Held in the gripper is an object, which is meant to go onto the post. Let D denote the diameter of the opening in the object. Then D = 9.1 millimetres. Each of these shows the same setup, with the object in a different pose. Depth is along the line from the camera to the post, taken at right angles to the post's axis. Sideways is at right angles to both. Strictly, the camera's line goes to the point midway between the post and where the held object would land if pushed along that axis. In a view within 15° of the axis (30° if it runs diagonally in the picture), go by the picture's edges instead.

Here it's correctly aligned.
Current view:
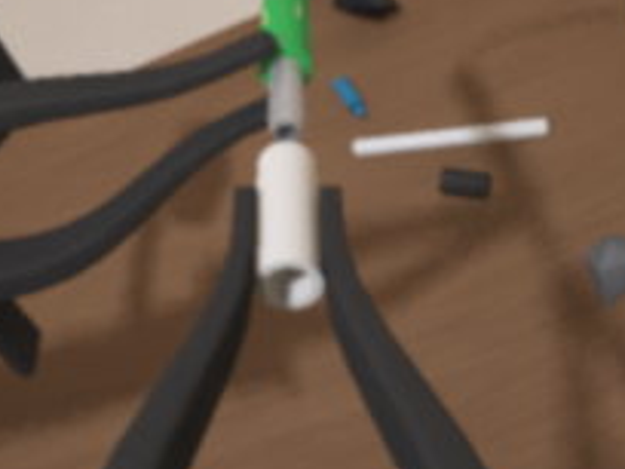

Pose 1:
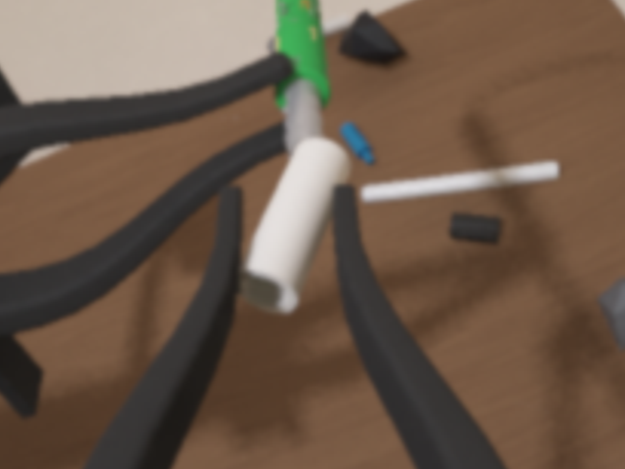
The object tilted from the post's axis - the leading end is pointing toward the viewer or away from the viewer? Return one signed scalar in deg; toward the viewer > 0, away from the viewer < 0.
+12

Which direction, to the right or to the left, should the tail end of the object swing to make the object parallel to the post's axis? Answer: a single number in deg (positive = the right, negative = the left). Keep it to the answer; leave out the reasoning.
+20

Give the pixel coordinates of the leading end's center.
(323, 159)

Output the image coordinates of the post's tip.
(305, 154)

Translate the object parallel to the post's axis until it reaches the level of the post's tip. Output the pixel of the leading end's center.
(322, 150)

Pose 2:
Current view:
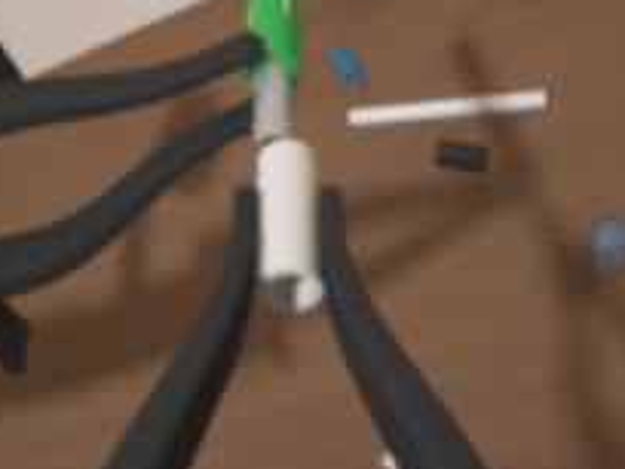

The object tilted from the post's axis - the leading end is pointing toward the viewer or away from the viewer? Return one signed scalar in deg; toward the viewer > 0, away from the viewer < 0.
0

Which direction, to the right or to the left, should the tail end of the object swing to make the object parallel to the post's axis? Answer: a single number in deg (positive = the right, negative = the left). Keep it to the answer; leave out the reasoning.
0

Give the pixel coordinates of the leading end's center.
(287, 161)

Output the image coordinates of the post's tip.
(272, 147)

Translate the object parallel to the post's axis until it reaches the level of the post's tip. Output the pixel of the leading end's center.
(287, 148)

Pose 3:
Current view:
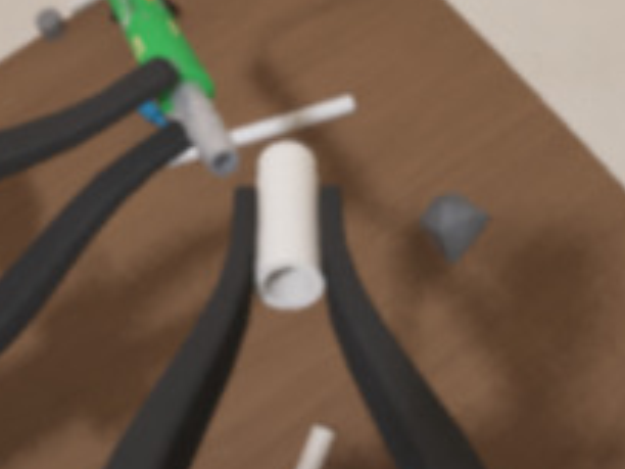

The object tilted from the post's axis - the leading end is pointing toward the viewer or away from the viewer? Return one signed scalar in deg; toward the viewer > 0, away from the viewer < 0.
-10

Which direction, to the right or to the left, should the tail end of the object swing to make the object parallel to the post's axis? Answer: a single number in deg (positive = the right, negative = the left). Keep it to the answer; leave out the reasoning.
+19

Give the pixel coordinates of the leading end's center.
(287, 165)

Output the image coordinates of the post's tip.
(224, 162)

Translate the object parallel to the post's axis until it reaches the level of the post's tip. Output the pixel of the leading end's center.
(281, 156)
